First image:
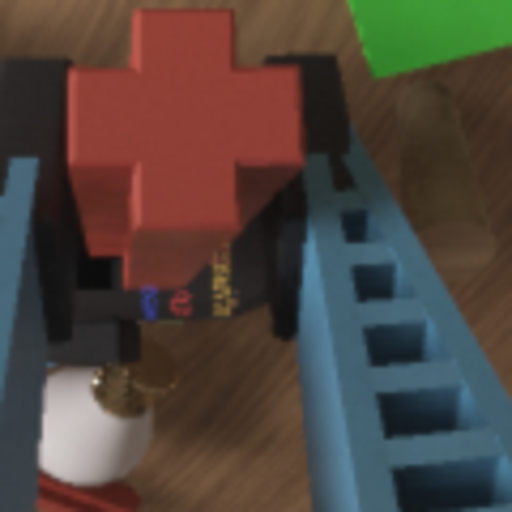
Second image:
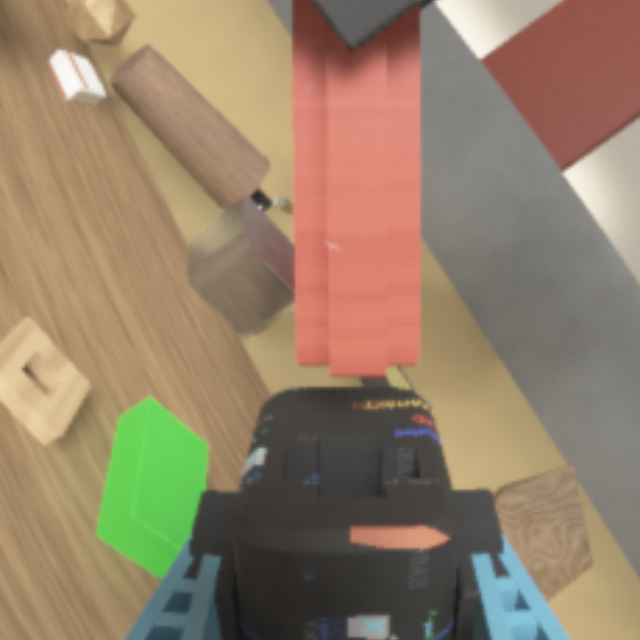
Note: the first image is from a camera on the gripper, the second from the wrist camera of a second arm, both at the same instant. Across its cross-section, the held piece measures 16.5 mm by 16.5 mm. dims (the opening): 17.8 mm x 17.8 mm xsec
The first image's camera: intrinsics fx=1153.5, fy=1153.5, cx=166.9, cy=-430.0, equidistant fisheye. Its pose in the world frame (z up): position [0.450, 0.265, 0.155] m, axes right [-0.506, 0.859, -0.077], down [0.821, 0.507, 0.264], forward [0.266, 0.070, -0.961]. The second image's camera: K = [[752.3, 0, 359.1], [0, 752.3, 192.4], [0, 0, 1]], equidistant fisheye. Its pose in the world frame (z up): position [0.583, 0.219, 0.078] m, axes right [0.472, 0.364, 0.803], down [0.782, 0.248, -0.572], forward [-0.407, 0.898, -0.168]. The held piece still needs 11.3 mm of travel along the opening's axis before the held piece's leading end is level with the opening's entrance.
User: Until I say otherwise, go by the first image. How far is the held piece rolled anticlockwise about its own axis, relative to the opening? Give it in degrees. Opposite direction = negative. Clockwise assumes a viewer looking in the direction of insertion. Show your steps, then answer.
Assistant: Across its leading end, its midline runs from [93, 229] to [210, 229]
Matched to the opening, that would run from [93, 230] to [210, 228]
So it's rolled about 1° clockwise
=> -1

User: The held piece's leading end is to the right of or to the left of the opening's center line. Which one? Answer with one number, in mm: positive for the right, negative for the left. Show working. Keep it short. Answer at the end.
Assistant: Leading end at [152, 230], opening at [82, 230]
Gap along the axis ≈ 11.3 mm
Pushed straight in, it lands at [152, 237]
Its miss has a component of 70.8 px to the right
Scale that way ≈ 7.04 px/mm
Offset = 70.8 / 7.04 = 10.1 mm
=> 10.1

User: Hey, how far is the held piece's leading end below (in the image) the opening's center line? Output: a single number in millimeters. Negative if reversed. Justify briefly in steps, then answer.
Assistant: Leading end at [152, 230], opening at [82, 230]
Gap along the axis ≈ 11.3 mm
Pushed straight in, it lands at [152, 237]
Its miss has a component of 6.0 px toward the bottom of the picture
Scale that way ≈ 6.63 px/mm
Offset = 6.0 / 6.63 = 0.9 mm
=> 0.9
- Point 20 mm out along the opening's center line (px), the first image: [72, 215]
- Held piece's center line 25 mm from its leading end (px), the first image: [158, 208]
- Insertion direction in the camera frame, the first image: [0.00, 0.62, 0.78]
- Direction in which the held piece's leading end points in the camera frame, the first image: [-0.04, 0.62, 0.78]
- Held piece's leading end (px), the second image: [358, 358]
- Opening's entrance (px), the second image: [350, 463]
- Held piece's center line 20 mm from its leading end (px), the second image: [357, 216]
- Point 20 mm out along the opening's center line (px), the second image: [349, 320]
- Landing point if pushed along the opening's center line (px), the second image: [358, 430]

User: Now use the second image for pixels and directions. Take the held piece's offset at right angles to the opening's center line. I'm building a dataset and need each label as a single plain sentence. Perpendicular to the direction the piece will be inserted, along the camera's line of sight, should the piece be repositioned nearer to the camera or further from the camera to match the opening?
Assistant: It should be repositioned nearer to the camera.

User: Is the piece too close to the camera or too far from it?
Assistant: Too far
